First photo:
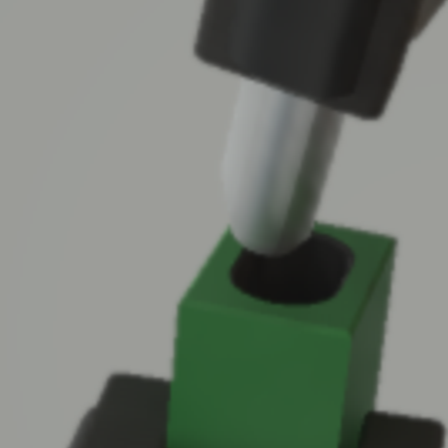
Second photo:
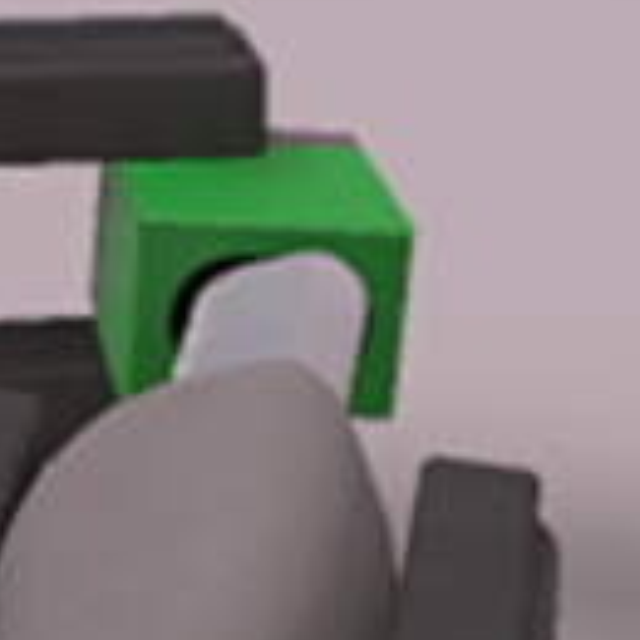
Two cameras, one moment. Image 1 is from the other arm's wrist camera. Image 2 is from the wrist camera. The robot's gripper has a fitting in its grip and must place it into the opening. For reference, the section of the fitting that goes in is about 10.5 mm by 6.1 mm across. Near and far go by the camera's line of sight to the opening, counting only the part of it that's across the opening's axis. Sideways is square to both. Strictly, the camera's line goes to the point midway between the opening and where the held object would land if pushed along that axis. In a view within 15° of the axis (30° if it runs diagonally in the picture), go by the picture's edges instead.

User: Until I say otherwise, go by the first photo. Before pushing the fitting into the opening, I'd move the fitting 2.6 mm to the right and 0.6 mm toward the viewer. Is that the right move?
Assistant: Not yet. Swing the fitting's rear end 7.2 degrees to the left and 16.5 degrees away from the viewer, pivoting on its tip. Turn it 24.8 degrees clockwise, as seen from its rear end. Then make that move, and push it straight in.
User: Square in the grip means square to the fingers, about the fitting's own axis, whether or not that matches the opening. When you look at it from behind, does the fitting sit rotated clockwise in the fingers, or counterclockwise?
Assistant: counterclockwise
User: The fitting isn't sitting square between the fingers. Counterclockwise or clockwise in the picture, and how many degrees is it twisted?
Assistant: Counterclockwise, 24.8°
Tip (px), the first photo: [262, 213]
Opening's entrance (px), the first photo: [293, 265]
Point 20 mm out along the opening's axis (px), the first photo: [320, 7]
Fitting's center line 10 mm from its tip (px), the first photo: [290, 108]
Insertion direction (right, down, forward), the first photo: [-0.13, 0.87, 0.47]
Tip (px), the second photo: [284, 297]
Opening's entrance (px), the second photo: [270, 320]
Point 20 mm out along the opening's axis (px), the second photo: [322, 432]
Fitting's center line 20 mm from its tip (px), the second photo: [238, 462]
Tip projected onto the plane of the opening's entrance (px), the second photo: [275, 279]
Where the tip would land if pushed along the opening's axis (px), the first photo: [258, 258]
